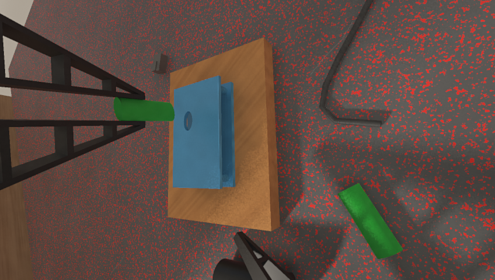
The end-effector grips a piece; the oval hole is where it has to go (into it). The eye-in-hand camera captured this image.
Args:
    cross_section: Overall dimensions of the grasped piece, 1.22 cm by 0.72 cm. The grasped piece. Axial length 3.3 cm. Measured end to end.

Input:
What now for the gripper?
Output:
Swing the piece's rear end 8 deg up in the image and 6 deg away from the camera, pivoting on its tip. Twist it 10 deg clockwise, as seen from its rear end. Move the piece 3.3 mm down in the image and 2.5 mm toward the camera. Then push it straight in.
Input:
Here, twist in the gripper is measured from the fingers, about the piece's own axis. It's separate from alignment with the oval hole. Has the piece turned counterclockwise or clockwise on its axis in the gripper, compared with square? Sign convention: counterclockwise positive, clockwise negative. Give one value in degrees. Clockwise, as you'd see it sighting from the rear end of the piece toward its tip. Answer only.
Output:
20
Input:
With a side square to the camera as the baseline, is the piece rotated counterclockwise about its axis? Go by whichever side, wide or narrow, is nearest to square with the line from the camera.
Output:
Yes
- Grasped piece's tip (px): [170, 111]
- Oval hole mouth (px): [187, 120]
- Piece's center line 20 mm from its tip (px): [141, 110]
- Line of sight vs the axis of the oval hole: 49 deg
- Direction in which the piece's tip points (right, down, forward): [0.48, -0.07, 0.87]
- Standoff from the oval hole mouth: 13.4 mm
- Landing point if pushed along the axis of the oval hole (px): [186, 115]
